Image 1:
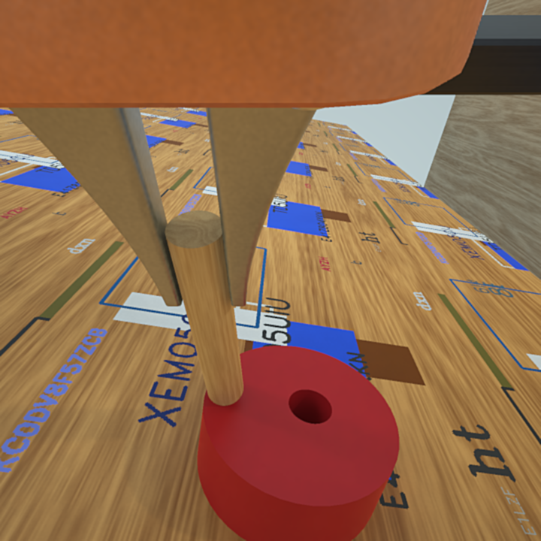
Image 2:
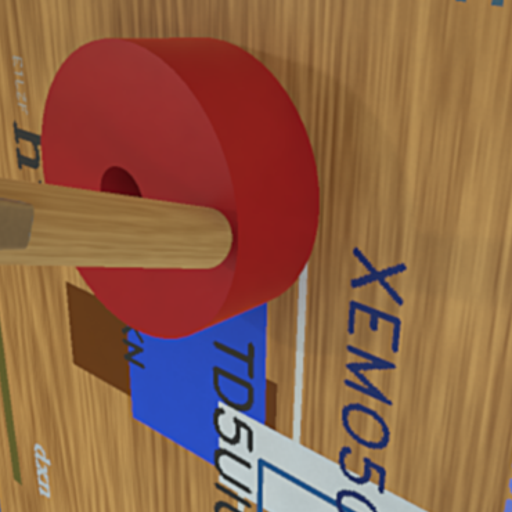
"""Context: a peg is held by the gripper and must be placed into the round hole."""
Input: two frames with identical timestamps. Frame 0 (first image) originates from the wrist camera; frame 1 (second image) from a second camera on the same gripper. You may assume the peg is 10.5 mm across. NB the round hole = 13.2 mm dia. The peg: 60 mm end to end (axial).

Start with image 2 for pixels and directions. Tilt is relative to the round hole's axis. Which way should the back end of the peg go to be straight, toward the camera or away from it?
Away from the camera, by 16°.
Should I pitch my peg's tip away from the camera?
No.
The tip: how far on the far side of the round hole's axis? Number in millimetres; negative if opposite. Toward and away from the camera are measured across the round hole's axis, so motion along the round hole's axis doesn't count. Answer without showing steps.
-23
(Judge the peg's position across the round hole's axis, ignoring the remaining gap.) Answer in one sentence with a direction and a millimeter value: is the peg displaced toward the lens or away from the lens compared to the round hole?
It is displaced 23 mm toward the lens.
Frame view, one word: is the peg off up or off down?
down
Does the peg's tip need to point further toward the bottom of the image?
No
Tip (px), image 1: [225, 388]
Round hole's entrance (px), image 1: [310, 405]
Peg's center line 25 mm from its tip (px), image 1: [216, 339]
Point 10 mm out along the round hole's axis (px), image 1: [317, 380]
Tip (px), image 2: [205, 238]
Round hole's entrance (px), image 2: [121, 200]
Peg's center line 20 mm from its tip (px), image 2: [119, 231]
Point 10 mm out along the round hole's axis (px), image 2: [73, 211]
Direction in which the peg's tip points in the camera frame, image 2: [0.34, 0.02, 0.94]
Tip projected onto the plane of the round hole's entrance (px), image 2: [215, 235]
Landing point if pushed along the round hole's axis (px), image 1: [224, 393]
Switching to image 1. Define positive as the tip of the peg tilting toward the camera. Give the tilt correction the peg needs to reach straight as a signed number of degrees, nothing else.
20
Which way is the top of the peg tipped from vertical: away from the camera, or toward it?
toward
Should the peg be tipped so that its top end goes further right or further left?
right
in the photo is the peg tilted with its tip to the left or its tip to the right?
right
